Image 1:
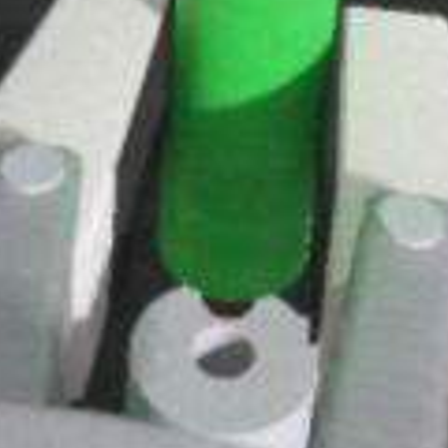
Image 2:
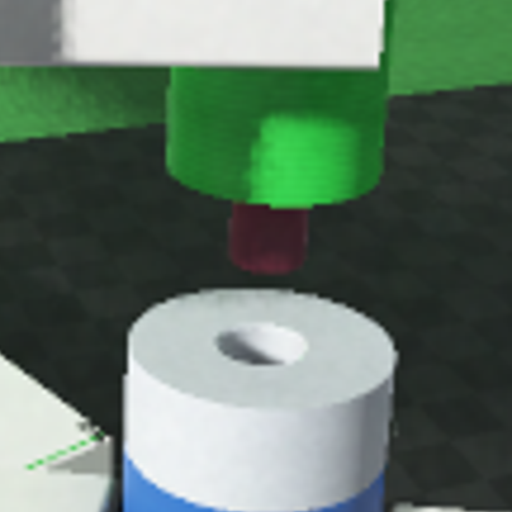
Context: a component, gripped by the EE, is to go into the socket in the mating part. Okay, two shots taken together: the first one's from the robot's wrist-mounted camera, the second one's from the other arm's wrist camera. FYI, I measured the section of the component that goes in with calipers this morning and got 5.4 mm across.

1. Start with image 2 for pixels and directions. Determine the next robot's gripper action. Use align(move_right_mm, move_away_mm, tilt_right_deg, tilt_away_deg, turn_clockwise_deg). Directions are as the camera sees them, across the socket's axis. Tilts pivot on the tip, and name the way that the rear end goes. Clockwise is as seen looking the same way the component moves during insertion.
align(0.0, 0.0, 0, 0, 0)
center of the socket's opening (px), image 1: (223, 352)
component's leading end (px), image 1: (228, 299)
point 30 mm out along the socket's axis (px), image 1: (246, 101)
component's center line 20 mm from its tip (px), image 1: (243, 131)
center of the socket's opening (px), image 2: (261, 344)
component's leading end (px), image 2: (267, 258)
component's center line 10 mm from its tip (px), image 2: (275, 124)
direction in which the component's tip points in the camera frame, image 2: [-0.05, 0.95, 0.31]
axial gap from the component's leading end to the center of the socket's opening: 7 mm
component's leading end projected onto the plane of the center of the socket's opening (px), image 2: (261, 344)
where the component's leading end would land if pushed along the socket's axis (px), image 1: (223, 352)

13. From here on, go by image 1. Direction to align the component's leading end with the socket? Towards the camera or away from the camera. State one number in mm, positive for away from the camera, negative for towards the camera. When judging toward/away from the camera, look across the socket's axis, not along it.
0

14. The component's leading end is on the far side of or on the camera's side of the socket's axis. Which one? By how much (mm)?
0 mm
